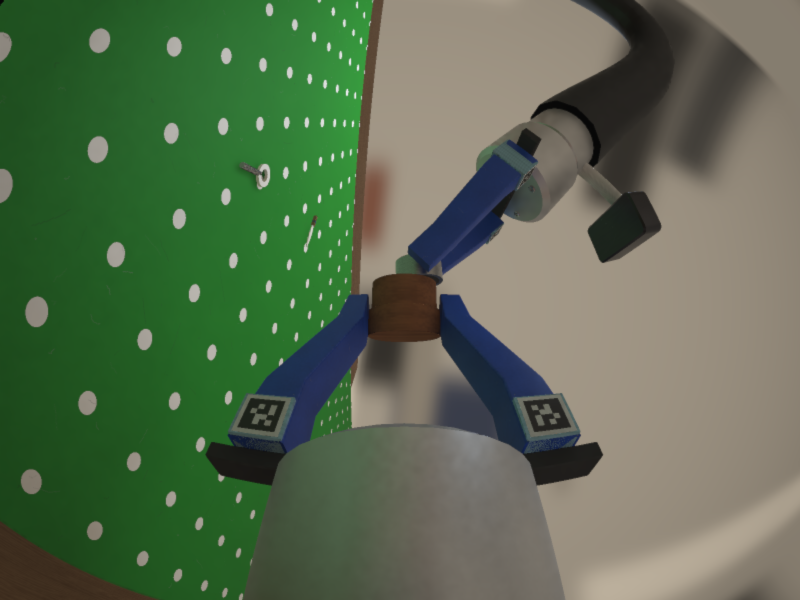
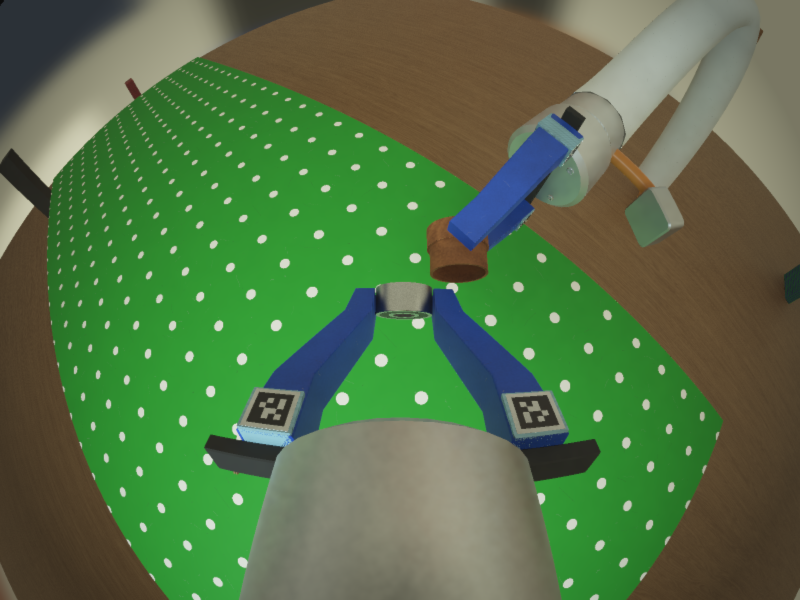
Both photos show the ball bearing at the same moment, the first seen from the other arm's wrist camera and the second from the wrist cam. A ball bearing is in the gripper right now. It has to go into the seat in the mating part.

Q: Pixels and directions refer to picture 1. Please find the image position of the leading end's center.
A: (419, 282)
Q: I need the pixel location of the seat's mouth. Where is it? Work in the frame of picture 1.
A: (404, 284)
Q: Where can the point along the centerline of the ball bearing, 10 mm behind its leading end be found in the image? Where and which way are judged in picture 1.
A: (418, 266)
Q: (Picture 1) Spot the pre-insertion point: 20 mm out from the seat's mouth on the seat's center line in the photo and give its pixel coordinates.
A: (404, 249)
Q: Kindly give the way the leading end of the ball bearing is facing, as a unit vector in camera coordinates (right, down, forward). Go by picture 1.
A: [0.05, 0.96, -0.26]
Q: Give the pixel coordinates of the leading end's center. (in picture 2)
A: (404, 289)
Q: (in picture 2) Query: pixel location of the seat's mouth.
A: (459, 274)
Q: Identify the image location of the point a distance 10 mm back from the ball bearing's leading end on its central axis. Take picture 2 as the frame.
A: (404, 308)
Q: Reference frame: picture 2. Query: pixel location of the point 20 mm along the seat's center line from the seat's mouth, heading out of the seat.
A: (460, 309)
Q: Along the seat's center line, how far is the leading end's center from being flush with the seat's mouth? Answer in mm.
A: 12.0 mm
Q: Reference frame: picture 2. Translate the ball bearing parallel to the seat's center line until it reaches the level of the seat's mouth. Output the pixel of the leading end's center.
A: (404, 267)
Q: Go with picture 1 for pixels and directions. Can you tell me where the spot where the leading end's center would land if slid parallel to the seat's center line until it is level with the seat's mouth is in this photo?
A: (419, 300)
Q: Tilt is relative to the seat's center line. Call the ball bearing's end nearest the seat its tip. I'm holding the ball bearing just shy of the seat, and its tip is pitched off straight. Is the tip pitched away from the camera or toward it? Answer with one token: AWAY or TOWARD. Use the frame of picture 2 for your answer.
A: TOWARD
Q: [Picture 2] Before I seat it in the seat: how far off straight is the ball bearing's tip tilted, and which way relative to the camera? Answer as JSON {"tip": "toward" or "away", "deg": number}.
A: {"tip": "toward", "deg": 3}
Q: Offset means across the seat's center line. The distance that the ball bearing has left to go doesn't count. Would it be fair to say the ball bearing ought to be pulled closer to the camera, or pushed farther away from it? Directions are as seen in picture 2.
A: pushed
